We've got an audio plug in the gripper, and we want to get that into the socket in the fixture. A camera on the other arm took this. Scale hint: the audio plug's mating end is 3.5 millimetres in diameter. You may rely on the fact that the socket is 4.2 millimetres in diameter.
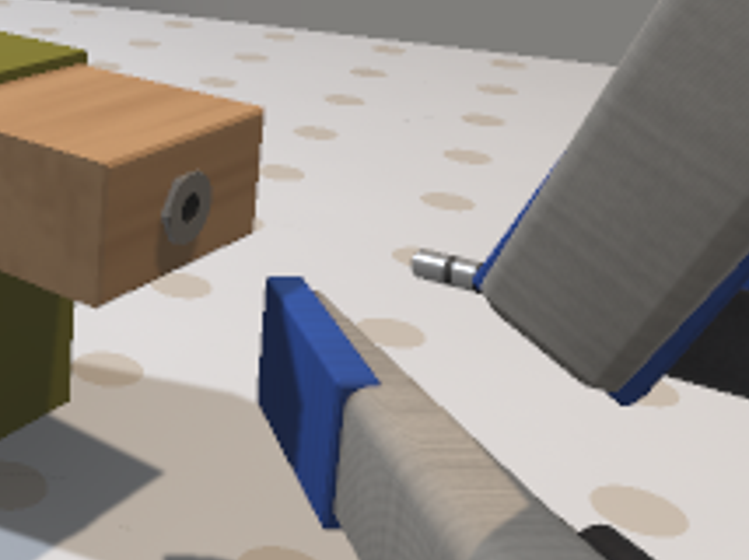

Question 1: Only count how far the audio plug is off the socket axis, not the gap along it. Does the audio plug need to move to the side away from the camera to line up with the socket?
No

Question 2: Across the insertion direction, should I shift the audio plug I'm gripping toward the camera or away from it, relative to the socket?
I should shift it toward the camera.

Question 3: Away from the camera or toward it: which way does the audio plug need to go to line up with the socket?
toward

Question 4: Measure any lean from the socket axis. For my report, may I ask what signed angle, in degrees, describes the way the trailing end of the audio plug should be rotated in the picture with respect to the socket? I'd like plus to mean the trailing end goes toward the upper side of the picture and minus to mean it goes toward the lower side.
-3°

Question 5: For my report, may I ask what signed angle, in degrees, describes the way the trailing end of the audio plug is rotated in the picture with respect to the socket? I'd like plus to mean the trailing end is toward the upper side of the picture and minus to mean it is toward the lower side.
+3°

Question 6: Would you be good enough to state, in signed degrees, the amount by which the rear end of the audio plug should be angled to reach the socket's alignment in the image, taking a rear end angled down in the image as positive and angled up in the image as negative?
+3°

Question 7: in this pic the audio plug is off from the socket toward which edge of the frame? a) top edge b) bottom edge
a

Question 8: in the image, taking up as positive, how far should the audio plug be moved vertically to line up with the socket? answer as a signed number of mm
-2 mm

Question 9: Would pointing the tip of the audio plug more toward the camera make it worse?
No
